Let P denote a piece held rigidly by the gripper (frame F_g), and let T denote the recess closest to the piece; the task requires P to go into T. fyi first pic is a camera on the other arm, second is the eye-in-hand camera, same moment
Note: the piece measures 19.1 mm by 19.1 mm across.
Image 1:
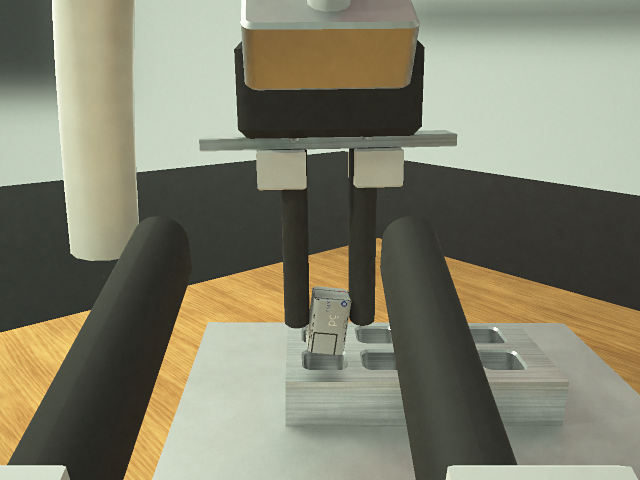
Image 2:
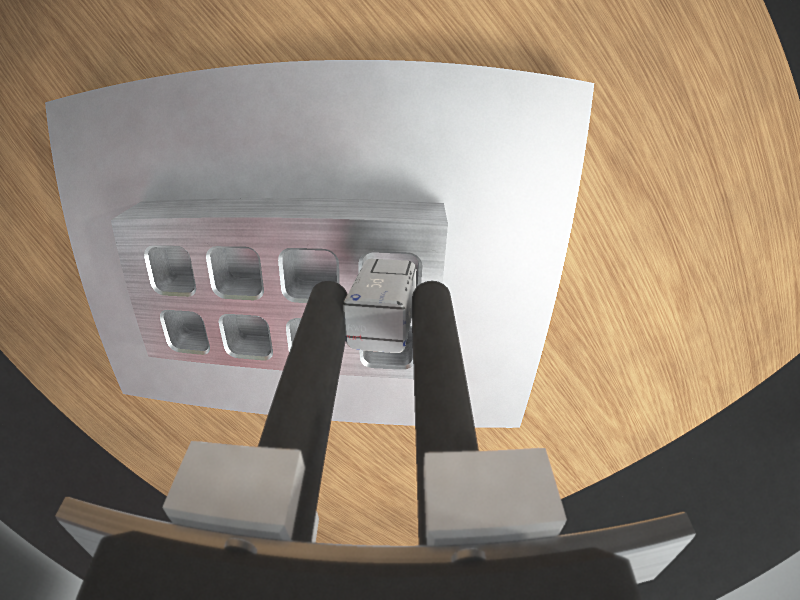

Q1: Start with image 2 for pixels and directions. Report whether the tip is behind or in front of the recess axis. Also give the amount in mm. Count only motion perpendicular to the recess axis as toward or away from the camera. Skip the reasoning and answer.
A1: 4.1 mm in front

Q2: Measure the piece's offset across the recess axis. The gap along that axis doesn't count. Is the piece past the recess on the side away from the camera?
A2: No

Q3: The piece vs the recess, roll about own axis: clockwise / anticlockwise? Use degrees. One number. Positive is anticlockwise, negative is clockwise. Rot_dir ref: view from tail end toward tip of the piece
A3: 2

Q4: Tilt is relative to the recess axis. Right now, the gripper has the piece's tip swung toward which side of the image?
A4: Right

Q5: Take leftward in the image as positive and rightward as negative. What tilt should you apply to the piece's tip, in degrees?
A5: 6°

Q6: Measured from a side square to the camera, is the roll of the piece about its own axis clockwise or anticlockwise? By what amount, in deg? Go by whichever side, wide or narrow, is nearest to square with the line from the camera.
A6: 18 degrees anticlockwise

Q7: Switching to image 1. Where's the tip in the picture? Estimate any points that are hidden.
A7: (324, 346)

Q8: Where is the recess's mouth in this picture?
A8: (324, 359)

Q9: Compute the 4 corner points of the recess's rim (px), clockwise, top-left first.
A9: (303, 350), (343, 350), (346, 368), (304, 368)

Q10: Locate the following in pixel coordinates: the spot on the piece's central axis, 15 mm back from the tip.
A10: (327, 320)

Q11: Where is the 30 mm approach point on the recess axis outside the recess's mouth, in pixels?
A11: (325, 307)

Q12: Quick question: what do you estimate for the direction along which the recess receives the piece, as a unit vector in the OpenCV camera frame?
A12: [-0.02, 0.96, 0.28]

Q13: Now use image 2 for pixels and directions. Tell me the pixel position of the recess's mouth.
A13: (389, 280)

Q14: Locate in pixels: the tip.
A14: (390, 282)

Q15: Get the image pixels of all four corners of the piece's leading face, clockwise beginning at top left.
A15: (365, 259), (414, 261), (414, 305), (367, 302)

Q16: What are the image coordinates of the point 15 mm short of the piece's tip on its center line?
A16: (382, 303)

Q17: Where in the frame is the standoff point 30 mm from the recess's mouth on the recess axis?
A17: (384, 322)

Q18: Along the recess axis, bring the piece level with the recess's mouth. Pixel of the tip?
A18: (391, 271)

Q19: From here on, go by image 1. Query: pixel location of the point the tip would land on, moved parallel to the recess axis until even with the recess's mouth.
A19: (323, 362)

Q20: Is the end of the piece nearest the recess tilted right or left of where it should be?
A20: left
